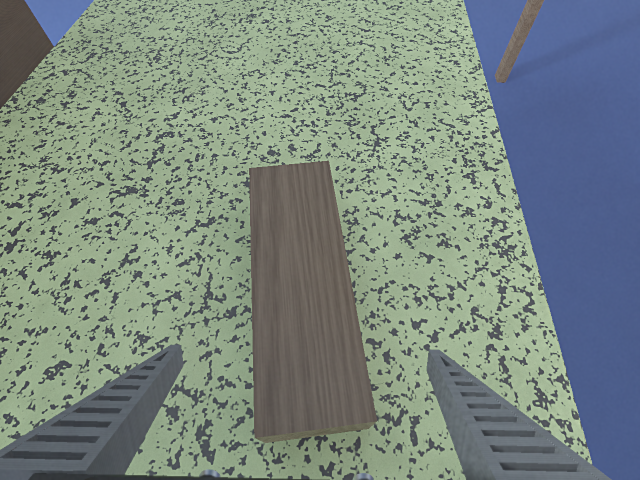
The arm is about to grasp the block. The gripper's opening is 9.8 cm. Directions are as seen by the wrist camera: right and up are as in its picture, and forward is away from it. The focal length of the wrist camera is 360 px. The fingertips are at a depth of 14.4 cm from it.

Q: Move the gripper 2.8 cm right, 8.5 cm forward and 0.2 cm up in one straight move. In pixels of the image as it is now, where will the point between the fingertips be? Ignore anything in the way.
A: (354, 311)

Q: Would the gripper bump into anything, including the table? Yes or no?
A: Yes

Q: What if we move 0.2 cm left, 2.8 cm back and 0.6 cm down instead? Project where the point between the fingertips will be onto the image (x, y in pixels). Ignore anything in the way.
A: (295, 405)

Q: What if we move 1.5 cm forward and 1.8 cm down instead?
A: (305, 387)

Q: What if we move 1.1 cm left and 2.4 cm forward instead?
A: (283, 340)

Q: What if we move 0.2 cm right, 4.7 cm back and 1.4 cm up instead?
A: (303, 361)
